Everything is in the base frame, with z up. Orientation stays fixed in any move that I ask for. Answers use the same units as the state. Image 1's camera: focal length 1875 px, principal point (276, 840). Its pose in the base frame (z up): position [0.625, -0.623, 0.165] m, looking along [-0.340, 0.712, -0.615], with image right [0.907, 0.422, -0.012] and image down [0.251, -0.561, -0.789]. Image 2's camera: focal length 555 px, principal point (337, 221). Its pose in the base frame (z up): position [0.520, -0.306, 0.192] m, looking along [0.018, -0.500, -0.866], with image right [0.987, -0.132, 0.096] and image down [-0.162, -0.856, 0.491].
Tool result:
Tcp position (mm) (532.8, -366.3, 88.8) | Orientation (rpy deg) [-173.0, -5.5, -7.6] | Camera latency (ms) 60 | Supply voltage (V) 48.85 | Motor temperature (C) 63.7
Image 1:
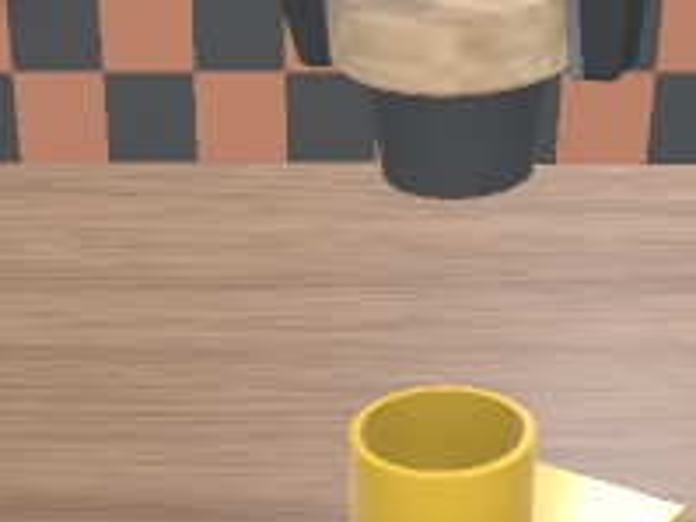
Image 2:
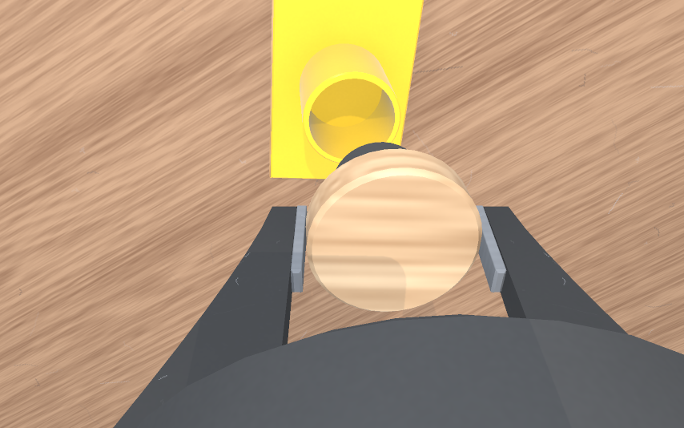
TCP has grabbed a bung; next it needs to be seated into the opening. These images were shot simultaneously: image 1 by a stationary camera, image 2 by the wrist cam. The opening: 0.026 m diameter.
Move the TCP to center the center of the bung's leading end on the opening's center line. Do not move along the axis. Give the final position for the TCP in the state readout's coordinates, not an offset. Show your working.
Now at (532.8, -366.3, 88.8)
Move by (-1.6, -1.6, -0.1)
x: 532.8 - 1.6 = 531.2
y: -366.3 - 1.6 = -367.9
z: 88.8 - 0.1 = 88.7
=> (531.2, -367.9, 88.7)
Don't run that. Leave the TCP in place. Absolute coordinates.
(532.8, -366.3, 88.8)
